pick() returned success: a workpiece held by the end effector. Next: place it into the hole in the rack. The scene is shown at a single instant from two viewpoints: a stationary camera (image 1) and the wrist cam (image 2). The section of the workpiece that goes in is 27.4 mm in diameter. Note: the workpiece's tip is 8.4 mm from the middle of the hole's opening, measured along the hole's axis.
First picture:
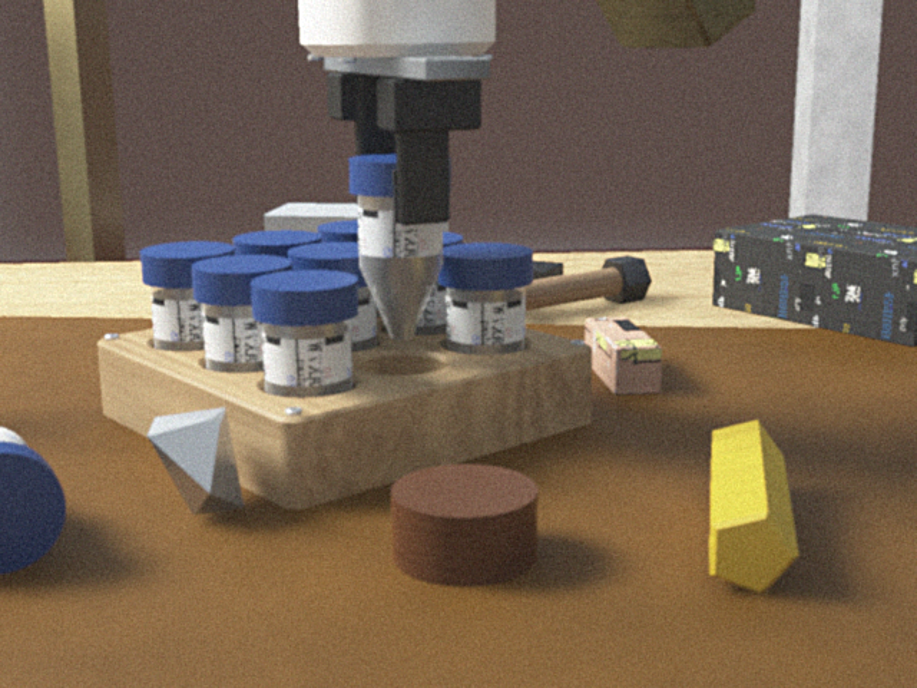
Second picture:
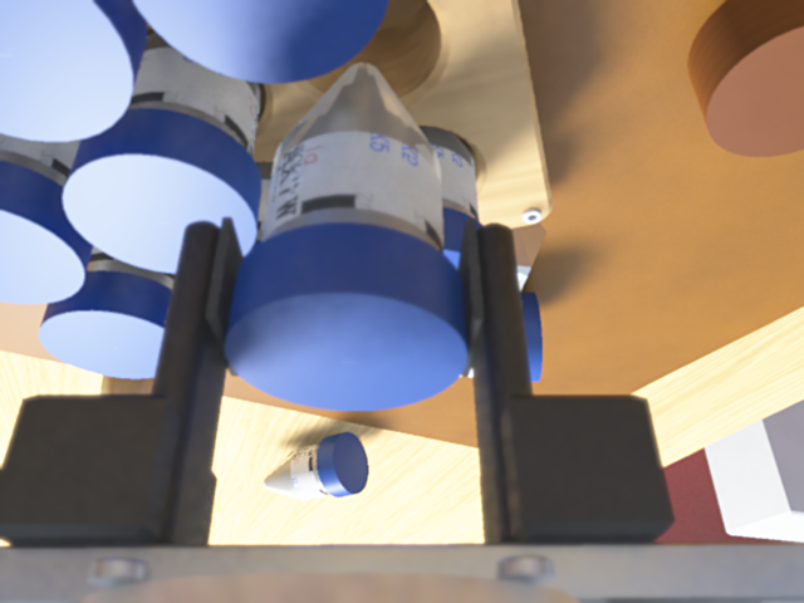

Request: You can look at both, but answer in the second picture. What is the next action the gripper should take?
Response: It's lined up and straight, so slide it straight in.
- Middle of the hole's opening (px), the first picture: x=402, y=362
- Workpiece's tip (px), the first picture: x=401, y=337
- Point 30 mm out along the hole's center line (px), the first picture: x=400, y=274
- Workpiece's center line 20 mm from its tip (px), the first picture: x=401, y=278
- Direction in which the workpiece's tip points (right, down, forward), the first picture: [0.00, 0.97, 0.23]
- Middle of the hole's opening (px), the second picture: x=364, y=49
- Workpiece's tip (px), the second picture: x=363, y=78
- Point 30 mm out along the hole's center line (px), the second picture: x=360, y=163
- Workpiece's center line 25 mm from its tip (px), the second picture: x=357, y=177
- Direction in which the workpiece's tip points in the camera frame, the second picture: [0.01, -0.83, 0.55]
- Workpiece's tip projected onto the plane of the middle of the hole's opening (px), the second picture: x=364, y=49
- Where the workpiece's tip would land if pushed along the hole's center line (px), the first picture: x=402, y=362
